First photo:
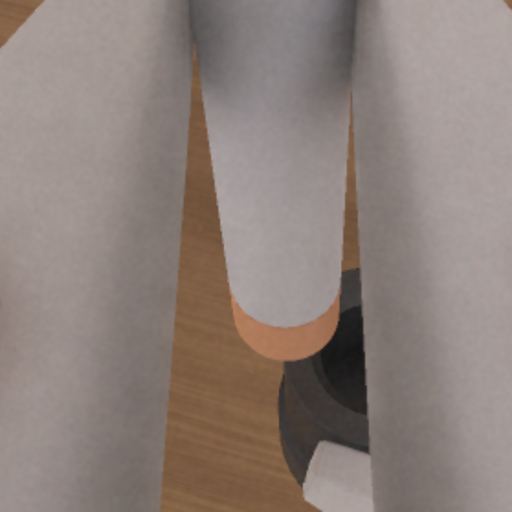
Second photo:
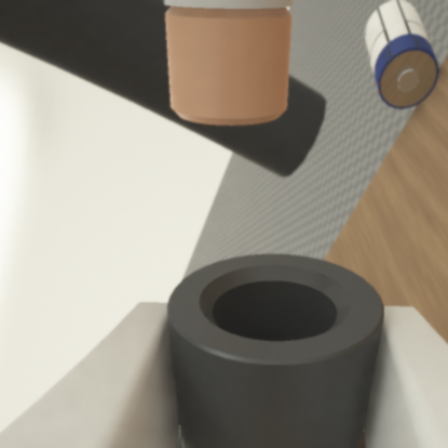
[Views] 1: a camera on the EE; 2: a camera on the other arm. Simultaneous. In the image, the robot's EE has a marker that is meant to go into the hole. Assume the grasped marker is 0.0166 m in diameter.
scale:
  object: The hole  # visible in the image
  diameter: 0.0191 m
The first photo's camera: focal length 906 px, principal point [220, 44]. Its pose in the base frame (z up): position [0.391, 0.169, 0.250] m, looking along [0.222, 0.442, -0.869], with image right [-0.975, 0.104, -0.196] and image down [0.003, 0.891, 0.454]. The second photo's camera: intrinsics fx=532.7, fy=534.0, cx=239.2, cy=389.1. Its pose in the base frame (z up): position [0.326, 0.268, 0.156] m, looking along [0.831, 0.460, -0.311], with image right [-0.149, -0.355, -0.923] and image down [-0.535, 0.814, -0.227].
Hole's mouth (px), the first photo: [374, 350]
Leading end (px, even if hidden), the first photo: [286, 312]
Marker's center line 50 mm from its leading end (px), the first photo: [277, 123]
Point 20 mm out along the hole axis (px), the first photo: [382, 302]
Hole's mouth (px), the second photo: [274, 299]
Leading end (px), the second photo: [229, 113]
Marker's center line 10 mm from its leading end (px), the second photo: [228, 30]
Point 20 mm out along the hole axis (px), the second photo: [279, 160]
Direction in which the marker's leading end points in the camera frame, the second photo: [-0.01, 0.79, 0.62]
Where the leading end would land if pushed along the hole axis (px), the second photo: [232, 258]
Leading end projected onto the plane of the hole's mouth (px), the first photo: [287, 365]

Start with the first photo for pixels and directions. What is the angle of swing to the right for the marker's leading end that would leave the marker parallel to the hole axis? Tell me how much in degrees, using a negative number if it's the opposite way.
0

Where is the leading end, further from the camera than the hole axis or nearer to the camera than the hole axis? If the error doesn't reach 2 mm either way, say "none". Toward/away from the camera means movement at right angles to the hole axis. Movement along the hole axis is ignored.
Nearer

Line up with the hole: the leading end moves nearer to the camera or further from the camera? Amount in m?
Further, 0.0044 m

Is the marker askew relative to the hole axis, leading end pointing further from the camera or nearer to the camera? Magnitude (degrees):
Nearer, 1°
